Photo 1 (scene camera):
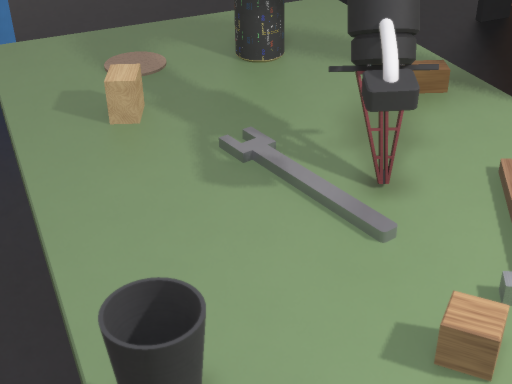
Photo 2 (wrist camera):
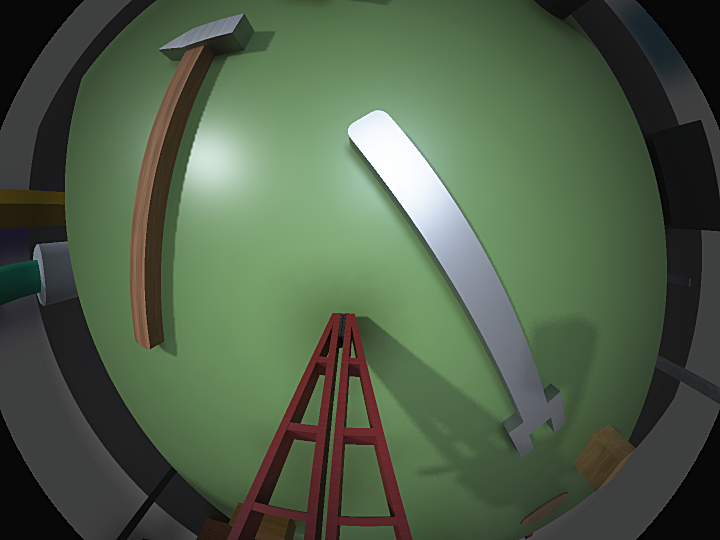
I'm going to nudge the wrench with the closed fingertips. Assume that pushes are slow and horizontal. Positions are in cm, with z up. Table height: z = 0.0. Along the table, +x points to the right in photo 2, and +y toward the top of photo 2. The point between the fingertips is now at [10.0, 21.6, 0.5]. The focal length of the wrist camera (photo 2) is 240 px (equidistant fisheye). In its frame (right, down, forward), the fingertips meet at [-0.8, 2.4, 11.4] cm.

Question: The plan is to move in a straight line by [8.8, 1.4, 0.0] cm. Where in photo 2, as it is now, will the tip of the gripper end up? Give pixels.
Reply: [510, 289]

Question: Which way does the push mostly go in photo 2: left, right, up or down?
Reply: right

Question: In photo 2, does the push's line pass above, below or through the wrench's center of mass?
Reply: Above it

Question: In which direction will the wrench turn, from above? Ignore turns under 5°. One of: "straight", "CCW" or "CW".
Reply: CW

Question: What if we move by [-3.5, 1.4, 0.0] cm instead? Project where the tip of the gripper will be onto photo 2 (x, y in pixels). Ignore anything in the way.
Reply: [272, 289]

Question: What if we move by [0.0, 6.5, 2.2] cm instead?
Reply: [337, 167]

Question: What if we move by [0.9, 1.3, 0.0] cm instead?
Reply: [363, 294]
